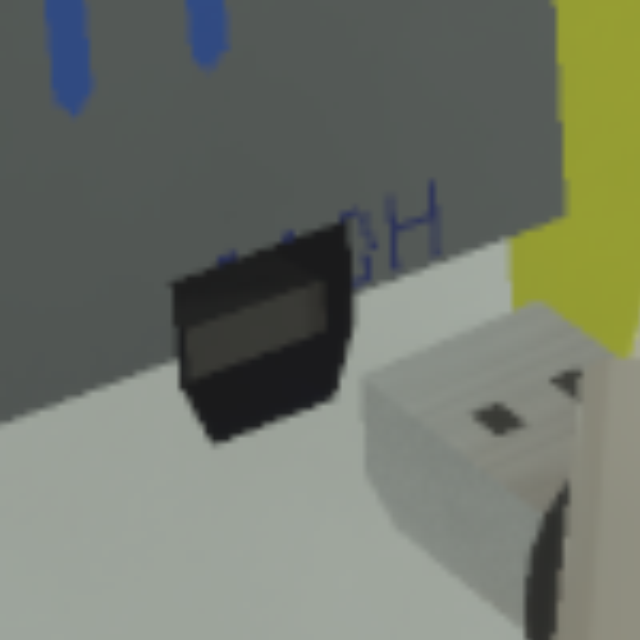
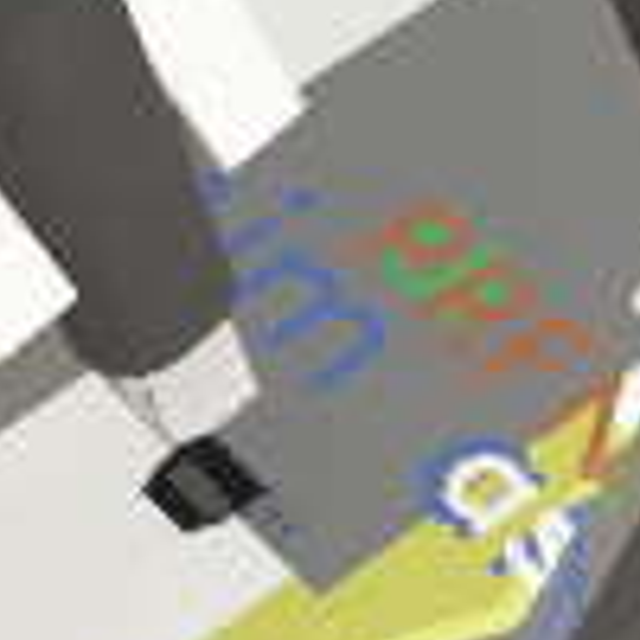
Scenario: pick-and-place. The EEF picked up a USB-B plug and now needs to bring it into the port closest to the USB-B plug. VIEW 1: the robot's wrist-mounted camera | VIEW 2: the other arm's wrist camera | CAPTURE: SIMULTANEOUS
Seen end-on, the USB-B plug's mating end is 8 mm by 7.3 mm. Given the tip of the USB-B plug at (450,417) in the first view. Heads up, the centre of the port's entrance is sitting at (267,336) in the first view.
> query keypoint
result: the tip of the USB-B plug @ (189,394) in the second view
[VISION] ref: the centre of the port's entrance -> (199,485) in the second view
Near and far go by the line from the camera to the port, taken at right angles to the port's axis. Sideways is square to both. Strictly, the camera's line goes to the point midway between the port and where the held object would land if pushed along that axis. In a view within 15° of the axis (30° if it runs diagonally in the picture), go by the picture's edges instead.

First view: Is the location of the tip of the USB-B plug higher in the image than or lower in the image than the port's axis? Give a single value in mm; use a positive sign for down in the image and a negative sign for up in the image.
-1

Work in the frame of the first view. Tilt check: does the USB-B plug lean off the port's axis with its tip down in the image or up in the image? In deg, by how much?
5 degrees up

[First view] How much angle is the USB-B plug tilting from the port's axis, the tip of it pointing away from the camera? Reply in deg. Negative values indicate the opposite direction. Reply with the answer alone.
-4

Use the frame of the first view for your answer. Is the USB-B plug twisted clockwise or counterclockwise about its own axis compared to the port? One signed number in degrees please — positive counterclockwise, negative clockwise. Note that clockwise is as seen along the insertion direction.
+3

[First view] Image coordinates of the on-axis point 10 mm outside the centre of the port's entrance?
(413,424)

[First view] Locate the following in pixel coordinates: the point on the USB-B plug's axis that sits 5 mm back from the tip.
(529,477)

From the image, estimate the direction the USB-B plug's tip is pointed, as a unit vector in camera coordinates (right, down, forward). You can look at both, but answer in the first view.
[-0.63, -0.34, 0.70]

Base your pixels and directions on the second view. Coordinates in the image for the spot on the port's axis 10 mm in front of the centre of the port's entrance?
(180,412)

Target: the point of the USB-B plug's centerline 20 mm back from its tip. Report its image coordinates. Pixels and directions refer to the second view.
(122,243)

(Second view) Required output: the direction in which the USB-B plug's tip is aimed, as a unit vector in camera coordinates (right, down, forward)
[0.12, 0.50, 0.86]

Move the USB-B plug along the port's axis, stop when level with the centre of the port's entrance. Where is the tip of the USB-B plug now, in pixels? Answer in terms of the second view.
(211,482)

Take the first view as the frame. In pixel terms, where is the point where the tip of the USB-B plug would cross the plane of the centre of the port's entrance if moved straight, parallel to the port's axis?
(274,313)

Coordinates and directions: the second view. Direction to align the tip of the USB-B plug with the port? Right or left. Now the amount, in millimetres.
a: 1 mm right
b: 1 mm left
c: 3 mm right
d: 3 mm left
b
